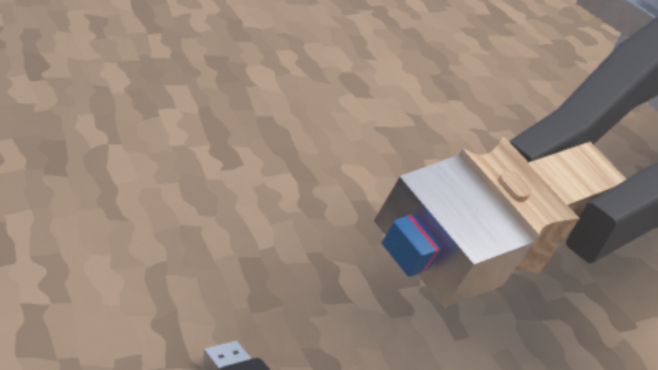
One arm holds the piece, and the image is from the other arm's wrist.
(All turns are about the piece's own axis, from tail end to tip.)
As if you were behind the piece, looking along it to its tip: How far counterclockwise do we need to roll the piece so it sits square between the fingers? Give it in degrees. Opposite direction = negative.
-6
